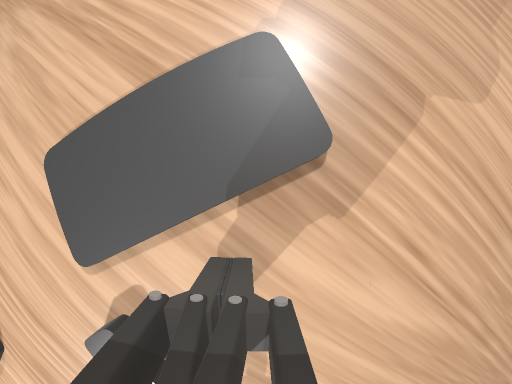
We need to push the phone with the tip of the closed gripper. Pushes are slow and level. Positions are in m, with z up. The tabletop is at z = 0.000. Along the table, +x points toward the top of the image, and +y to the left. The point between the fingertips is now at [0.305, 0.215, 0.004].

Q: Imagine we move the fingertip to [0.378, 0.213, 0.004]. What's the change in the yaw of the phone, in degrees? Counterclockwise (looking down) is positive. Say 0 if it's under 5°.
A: 27
